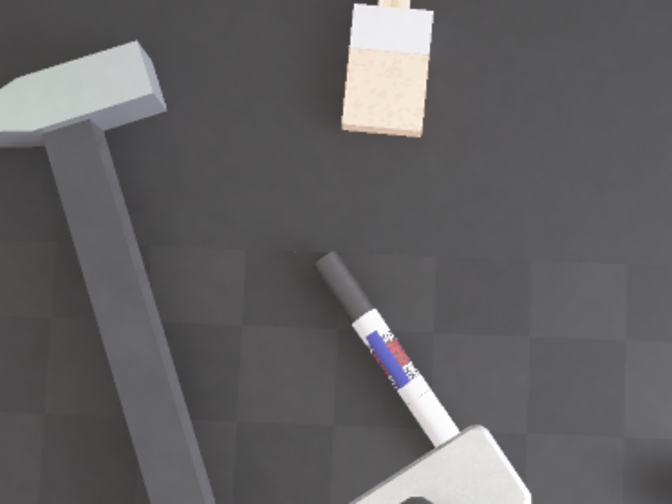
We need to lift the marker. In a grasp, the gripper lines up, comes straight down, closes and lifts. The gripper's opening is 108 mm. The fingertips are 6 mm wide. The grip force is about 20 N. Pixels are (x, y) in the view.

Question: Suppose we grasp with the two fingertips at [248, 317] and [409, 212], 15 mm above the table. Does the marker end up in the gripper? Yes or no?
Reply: No
